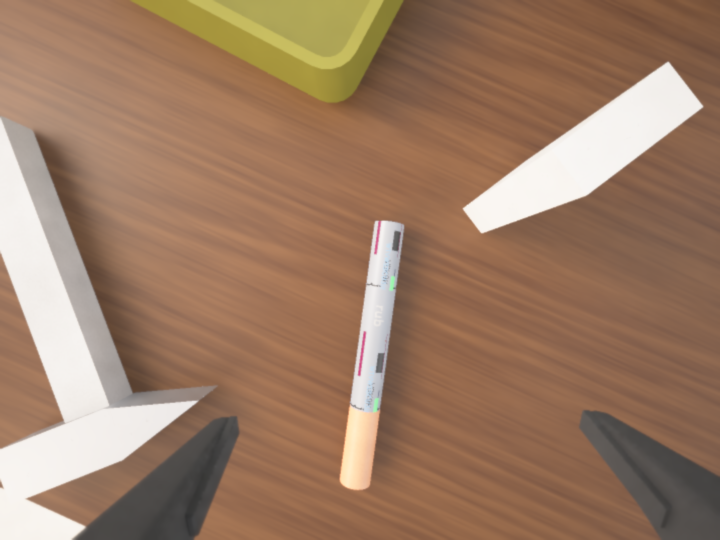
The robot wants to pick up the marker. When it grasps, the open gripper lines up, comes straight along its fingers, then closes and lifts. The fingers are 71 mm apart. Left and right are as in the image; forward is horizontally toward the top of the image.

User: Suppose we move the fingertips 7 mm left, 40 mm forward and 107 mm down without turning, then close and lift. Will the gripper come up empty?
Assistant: Yes.
